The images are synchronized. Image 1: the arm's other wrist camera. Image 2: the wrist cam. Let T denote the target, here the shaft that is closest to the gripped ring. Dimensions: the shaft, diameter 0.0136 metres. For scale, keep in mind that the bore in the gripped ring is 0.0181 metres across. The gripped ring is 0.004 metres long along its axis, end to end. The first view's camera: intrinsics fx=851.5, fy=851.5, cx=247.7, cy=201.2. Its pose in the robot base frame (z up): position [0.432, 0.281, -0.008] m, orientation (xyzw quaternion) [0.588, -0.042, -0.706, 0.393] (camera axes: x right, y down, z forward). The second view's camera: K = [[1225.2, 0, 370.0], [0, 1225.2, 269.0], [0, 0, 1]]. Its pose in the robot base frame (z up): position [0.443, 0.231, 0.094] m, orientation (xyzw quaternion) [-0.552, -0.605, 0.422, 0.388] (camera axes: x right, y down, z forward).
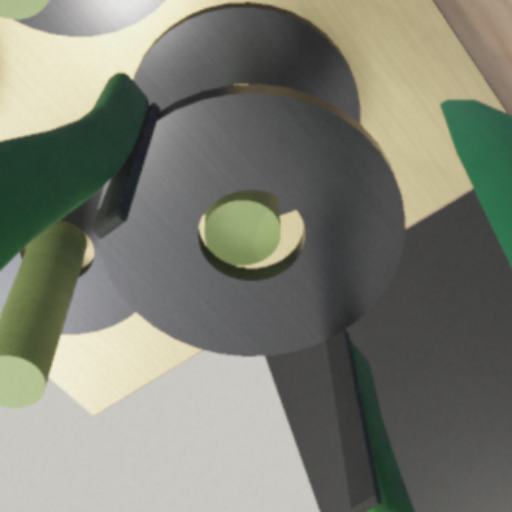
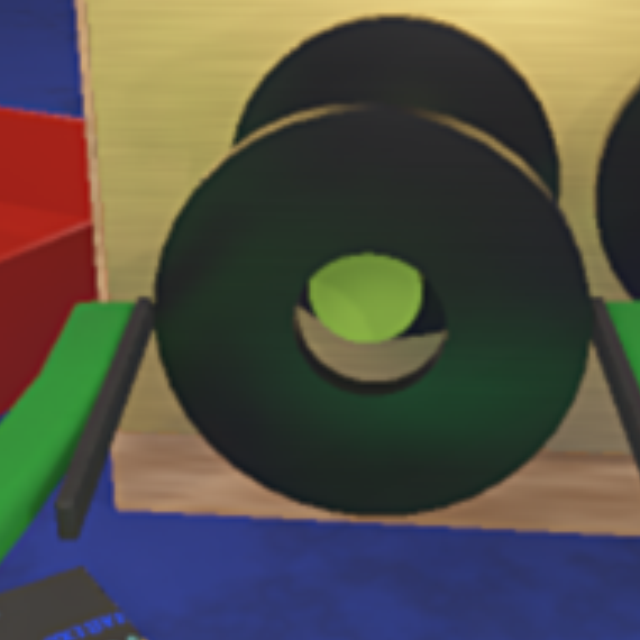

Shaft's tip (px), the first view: (242, 233)
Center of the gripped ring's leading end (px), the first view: (251, 224)
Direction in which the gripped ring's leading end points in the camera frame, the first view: [0.00, -0.49, 0.87]
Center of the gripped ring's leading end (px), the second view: (372, 313)
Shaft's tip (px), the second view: (365, 291)
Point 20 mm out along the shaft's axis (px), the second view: (347, 358)
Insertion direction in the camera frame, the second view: [0.09, -0.34, 0.94]
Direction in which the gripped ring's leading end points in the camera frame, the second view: [0.08, -0.35, 0.93]
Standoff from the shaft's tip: 1 mm
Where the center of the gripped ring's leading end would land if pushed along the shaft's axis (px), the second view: (372, 311)
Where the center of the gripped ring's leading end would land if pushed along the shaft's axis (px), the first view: (251, 222)

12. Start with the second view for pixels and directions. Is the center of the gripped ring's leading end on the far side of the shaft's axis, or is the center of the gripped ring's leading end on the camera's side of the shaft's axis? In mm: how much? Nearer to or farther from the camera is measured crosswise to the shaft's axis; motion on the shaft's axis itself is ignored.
2 mm to the far side

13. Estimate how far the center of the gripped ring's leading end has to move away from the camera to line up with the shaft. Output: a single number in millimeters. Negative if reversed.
-2

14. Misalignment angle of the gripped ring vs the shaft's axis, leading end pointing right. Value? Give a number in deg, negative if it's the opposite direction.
-1

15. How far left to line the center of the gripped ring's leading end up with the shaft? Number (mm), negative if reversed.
2

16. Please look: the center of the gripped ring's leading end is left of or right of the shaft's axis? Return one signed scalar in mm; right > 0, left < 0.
2

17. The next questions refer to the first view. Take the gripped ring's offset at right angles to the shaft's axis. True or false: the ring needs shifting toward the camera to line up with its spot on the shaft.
False

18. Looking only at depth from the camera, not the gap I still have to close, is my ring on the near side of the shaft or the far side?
It's on the near side.
